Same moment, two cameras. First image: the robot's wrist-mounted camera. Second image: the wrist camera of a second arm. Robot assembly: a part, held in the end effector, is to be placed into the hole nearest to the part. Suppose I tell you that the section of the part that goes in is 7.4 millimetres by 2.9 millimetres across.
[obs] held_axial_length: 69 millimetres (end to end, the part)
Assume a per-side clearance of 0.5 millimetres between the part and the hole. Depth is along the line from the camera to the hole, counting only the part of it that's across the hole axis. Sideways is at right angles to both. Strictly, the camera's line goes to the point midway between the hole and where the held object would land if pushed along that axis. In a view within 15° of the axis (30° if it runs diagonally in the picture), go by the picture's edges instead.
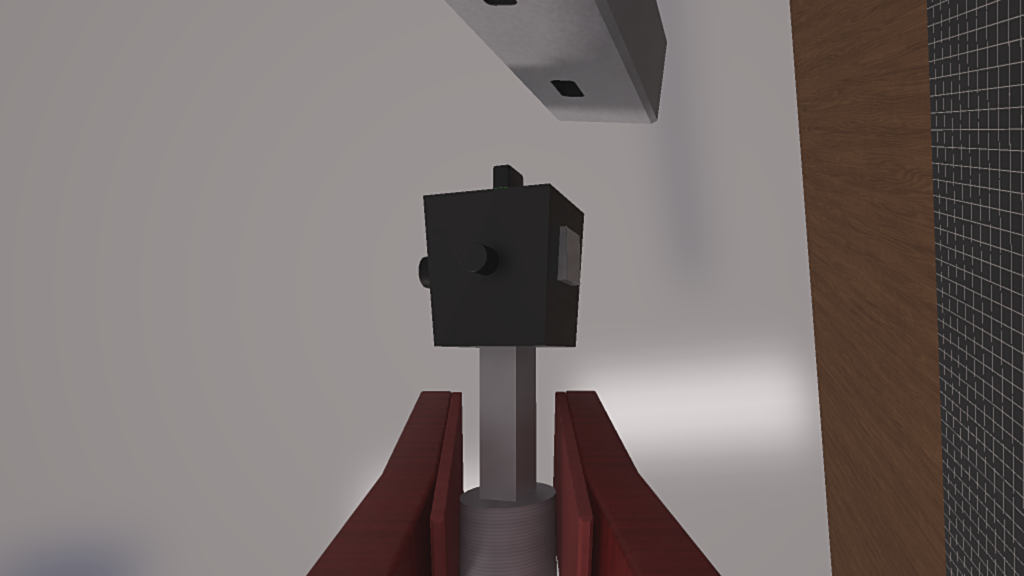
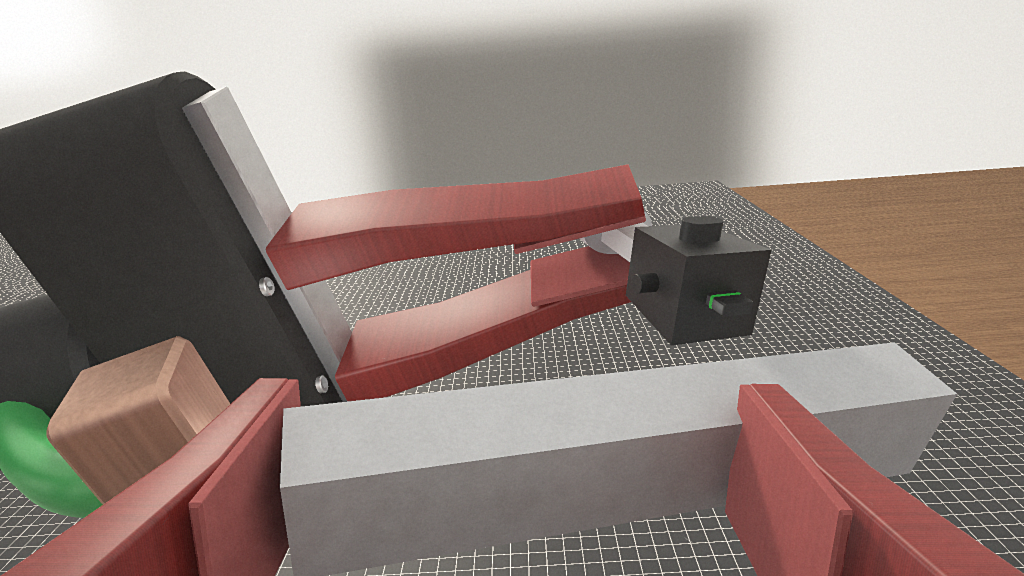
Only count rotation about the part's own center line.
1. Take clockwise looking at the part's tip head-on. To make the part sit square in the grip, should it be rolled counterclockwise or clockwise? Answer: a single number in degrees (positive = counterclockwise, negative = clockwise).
+21
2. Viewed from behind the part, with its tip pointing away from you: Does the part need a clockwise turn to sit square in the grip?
Yes
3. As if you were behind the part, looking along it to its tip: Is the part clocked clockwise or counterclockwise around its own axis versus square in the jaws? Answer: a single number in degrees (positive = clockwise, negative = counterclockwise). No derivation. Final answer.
-21
